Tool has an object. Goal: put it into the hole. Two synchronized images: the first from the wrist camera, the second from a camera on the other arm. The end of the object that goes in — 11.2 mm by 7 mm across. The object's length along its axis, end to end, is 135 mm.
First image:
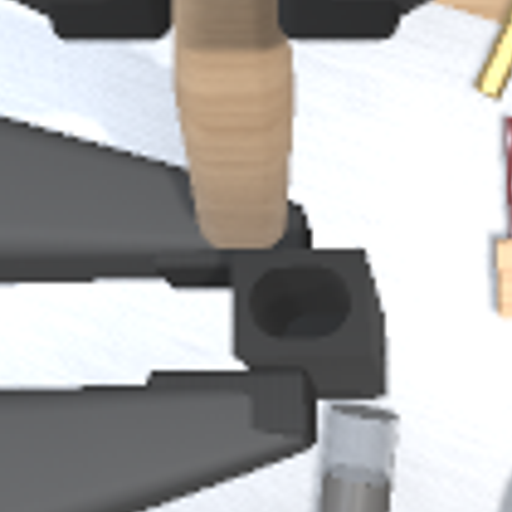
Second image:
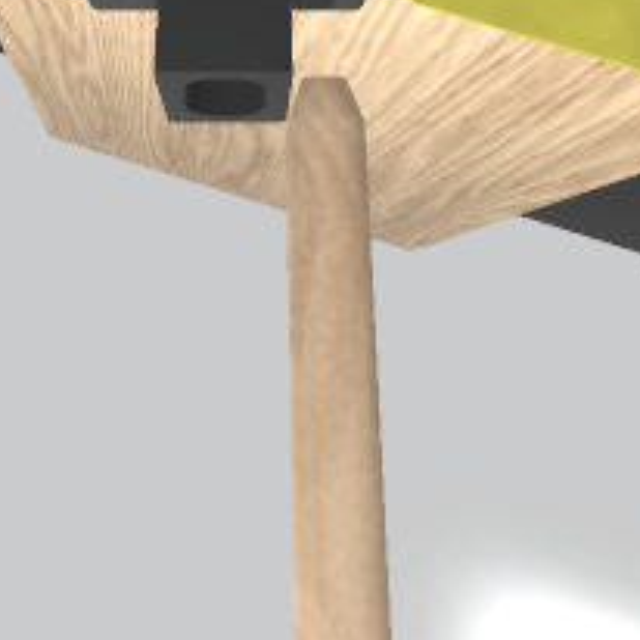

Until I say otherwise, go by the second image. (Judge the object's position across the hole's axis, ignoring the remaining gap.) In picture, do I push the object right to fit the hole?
No
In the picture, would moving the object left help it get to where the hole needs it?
Yes
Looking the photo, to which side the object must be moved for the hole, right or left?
Left
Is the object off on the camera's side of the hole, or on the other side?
the camera's side
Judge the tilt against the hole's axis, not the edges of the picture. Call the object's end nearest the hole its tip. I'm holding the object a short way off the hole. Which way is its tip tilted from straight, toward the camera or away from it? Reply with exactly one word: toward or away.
toward
